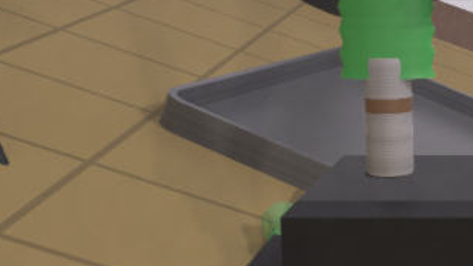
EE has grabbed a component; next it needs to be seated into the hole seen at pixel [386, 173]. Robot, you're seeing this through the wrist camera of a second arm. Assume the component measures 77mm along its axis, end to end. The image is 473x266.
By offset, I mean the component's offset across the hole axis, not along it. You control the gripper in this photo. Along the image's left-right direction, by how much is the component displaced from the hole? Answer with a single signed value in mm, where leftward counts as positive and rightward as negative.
-0.6 mm

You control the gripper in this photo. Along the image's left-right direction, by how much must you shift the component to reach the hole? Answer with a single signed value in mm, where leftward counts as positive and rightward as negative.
+0.6 mm

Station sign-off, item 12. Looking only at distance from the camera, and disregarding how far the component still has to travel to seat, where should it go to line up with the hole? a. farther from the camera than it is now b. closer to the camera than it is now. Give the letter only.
a

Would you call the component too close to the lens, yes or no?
Yes

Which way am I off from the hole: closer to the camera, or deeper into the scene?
Closer to the camera.
